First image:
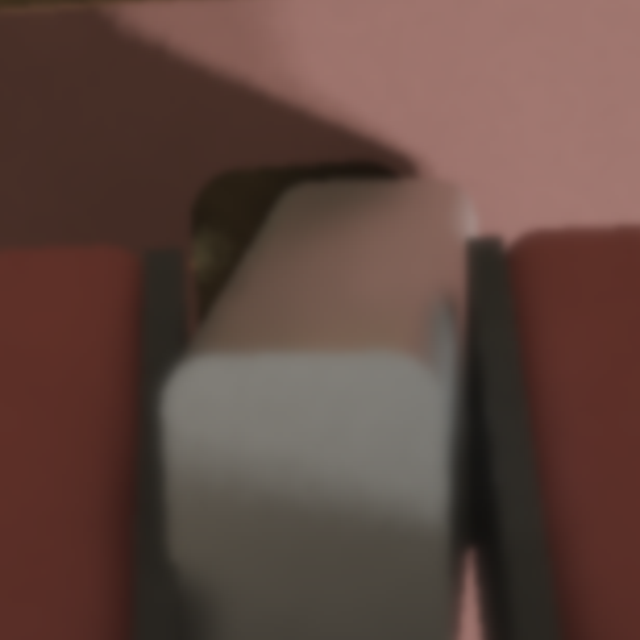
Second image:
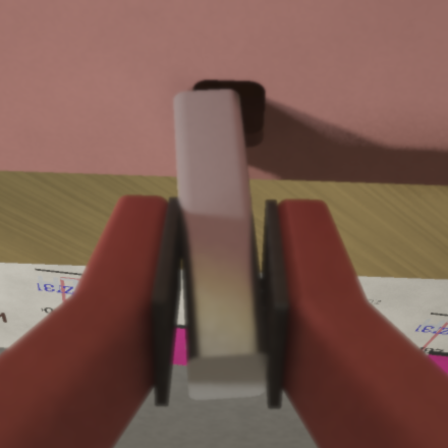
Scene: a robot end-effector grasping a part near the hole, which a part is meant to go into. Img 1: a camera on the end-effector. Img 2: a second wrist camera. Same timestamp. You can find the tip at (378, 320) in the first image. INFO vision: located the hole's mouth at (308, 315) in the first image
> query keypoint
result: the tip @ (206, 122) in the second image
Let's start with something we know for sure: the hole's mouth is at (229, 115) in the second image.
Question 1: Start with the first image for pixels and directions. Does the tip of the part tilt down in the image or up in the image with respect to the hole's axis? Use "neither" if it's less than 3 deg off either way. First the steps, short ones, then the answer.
Tip at (378, 320)
30 mm back along its center line: (334, 464)
If it were straight, that would be at (427, 455)
The difference has a component of 11.1 px down in the image
At about 24.63 px/mm, that's 11.1 / 24.63 = 0.5 mm
Its tail end leans asin(0.5 / 30) = 1° that way, so its tip points up in the image
Answer: neither
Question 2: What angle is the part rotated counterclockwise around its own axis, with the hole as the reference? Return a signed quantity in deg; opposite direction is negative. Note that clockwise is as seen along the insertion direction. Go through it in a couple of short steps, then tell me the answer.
Across its tip, its midline runs from (279, 322) to (479, 318)
Matched to the hole, that would run from (279, 325) to (479, 316)
So it's rolled about 1° clockwise
Answer: -1
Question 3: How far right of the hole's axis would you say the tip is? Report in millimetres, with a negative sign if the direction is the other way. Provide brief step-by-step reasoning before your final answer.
Tip at (378, 320), hole at (308, 315)
Gap along the axis ≈ 1.9 mm
Pushed straight in, it lands at (376, 314)
Its miss has a component of 67.5 px right
Scale that way ≈ 19.71 px/mm
Offset = 67.5 / 19.71 = 3.4 mm
Answer: 3.4
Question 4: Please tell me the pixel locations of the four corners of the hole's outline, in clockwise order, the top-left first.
(187, 172), (410, 156), (429, 457), (208, 471)
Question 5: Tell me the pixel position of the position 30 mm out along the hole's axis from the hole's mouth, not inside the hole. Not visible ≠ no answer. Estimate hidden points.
(339, 445)
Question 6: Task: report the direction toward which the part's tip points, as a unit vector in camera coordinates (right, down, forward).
[0.14, -0.10, 0.98]
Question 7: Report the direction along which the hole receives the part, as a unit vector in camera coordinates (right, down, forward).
[0.02, -0.09, 1.00]
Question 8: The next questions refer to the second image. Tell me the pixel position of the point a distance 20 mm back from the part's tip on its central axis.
(215, 228)
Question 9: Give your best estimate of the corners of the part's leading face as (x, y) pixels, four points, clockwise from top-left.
(172, 91), (240, 89), (237, 150), (176, 153)
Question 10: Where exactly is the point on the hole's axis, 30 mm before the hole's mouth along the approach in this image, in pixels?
(219, 280)
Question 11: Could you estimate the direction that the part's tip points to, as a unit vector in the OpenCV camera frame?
[-0.08, -0.84, 0.53]
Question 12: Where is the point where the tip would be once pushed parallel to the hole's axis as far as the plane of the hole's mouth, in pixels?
(207, 113)
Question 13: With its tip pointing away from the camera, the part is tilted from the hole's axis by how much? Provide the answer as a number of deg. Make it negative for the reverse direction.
1
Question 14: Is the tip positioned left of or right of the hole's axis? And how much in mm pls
3.4 mm left
